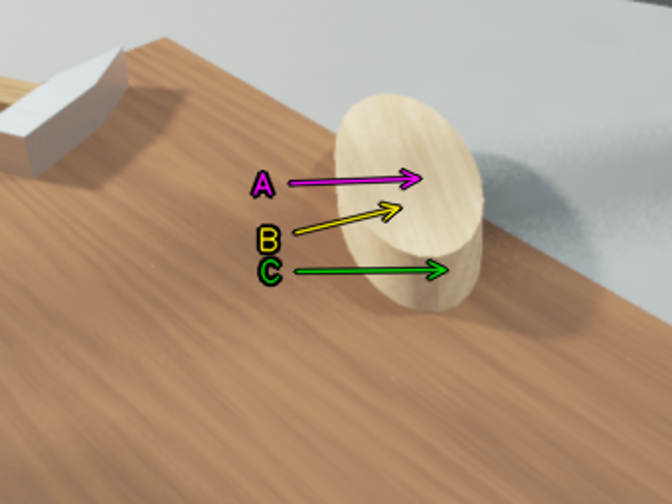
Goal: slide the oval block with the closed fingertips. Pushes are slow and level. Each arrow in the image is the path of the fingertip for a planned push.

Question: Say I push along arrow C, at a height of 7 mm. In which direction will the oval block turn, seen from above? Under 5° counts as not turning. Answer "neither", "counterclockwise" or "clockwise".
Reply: counterclockwise
